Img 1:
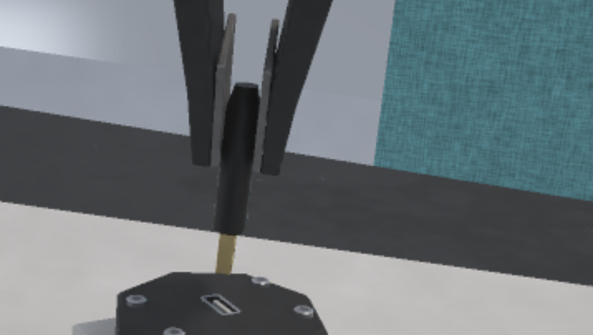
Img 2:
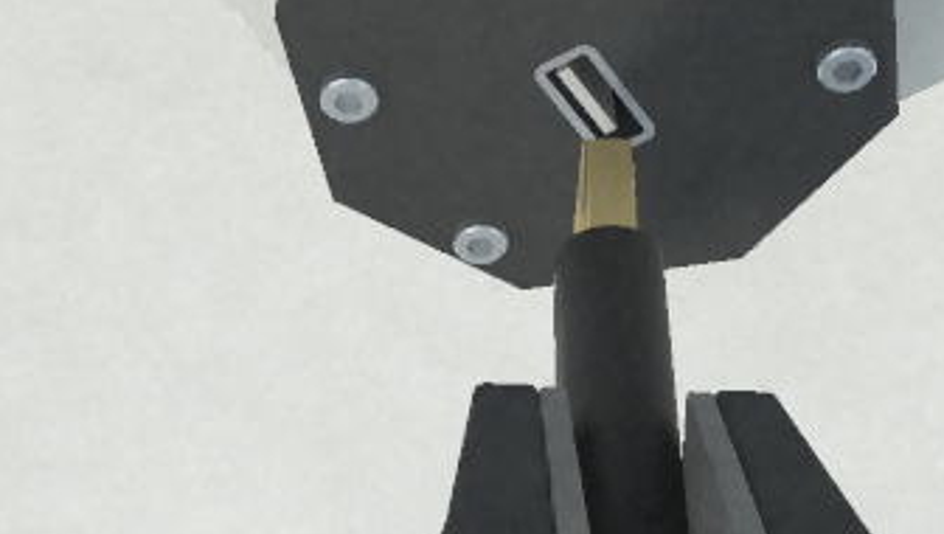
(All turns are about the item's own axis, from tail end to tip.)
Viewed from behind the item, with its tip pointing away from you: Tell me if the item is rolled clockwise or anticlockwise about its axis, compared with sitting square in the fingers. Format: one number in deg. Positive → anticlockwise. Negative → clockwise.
0
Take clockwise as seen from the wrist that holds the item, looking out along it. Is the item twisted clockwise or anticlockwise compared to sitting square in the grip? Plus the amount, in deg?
0°
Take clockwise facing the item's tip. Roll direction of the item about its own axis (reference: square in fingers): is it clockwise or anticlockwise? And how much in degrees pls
0°
